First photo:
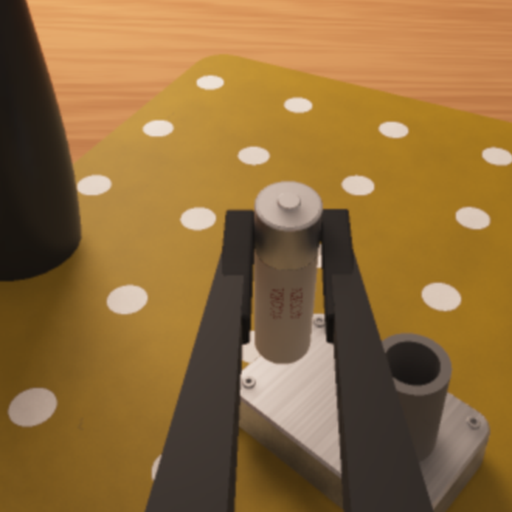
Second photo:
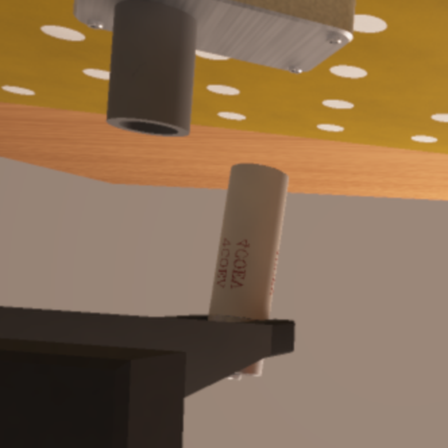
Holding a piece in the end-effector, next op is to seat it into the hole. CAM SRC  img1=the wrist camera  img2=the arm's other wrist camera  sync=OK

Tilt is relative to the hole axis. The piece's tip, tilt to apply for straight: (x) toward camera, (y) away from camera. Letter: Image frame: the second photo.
x
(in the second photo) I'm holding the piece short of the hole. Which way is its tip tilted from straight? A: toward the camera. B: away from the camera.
B
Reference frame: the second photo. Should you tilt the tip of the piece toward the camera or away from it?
toward
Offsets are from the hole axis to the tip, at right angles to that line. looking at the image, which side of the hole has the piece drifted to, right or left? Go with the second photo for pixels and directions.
right
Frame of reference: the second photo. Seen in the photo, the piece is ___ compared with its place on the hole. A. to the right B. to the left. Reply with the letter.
A
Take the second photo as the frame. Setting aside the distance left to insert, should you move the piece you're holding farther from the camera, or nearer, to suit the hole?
Farther
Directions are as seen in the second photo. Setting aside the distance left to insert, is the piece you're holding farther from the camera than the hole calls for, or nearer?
Nearer
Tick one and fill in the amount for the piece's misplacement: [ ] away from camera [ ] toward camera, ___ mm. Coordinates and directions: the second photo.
Toward camera, 20.5 mm
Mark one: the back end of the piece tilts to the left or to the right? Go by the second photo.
left
